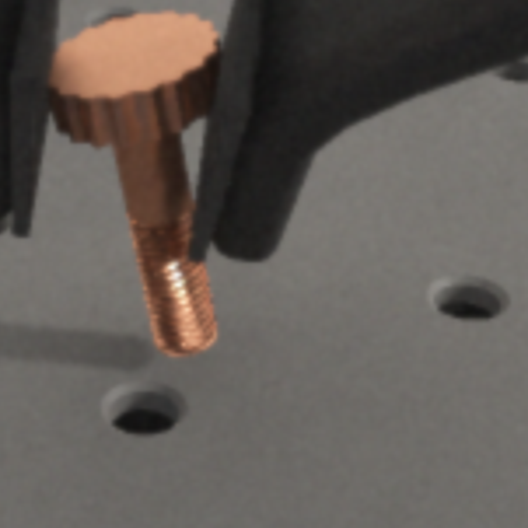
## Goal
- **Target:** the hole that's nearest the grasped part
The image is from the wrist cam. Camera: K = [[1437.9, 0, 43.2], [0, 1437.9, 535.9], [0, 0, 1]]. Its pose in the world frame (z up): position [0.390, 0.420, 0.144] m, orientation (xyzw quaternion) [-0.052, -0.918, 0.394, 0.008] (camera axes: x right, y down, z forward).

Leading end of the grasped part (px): [186, 338]
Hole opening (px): [144, 407]
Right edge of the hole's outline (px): [180, 408]
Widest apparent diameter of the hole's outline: 72 px
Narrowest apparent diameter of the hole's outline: 45 px
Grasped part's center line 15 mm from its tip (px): [158, 198]
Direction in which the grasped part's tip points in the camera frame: [0.23, 0.72, 0.66]
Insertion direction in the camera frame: [0.03, 0.72, 0.69]
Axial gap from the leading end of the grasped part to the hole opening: 2.3 mm
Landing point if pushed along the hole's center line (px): [185, 358]
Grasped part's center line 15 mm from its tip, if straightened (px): [193, 196]
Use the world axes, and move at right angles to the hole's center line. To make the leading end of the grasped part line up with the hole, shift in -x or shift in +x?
+x
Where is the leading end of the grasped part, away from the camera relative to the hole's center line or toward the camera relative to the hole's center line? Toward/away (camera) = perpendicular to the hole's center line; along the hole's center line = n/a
Away
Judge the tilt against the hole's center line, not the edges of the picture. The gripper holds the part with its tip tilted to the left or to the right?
The tip is tilted to the right.
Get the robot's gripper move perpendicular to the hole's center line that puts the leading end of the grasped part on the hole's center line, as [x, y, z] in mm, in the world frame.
[4.9, 6.7, 0.0]
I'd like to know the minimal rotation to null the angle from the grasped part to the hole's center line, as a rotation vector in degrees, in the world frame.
[-2, -11, 0]
